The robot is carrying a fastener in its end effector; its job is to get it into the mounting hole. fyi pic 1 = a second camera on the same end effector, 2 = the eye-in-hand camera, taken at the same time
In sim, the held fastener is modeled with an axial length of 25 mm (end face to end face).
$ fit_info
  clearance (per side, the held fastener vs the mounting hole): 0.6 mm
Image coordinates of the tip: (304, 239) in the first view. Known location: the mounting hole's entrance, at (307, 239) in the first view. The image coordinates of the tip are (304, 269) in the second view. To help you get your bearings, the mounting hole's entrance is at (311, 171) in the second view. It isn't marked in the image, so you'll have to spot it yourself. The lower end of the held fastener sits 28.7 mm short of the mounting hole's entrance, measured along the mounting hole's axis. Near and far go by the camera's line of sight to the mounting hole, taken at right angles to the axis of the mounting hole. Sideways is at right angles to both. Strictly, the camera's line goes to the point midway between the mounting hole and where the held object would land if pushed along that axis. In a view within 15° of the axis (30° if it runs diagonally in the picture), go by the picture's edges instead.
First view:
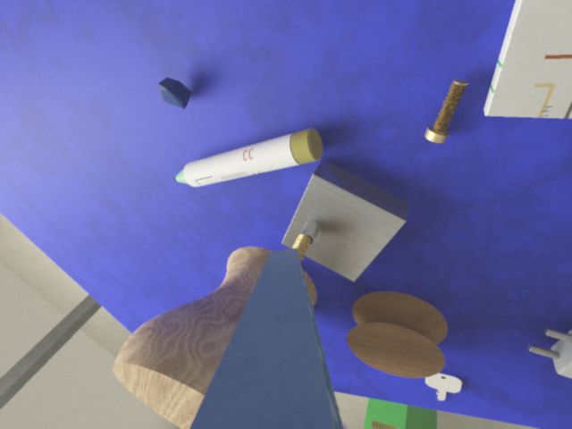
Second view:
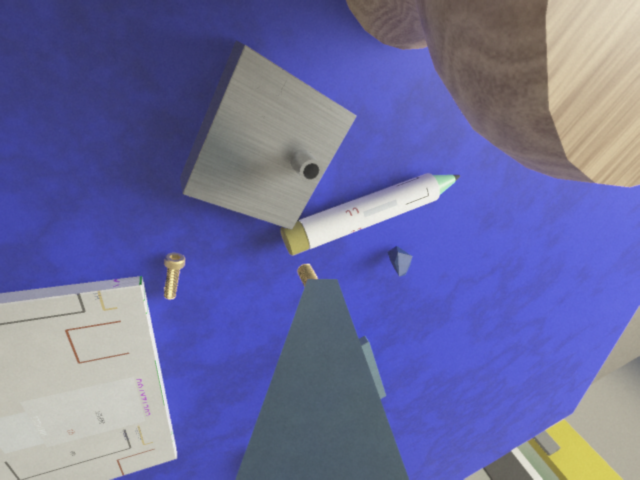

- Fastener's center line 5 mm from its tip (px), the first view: (300, 246)
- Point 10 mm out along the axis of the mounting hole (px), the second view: (320, 181)
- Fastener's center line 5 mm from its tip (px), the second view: (308, 277)
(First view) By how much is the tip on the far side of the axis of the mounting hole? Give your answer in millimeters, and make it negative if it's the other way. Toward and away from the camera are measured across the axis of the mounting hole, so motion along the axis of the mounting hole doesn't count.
-30.0
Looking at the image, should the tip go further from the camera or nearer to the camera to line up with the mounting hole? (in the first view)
Further
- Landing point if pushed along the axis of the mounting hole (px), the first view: (323, 201)
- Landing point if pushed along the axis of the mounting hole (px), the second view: (282, 231)
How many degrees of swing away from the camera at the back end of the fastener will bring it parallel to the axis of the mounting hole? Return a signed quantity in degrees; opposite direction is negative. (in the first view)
+1
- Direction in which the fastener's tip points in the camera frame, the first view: [0.35, -0.61, 0.71]
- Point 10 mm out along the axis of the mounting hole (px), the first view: (301, 251)
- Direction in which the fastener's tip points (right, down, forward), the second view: [-0.36, -0.57, 0.74]
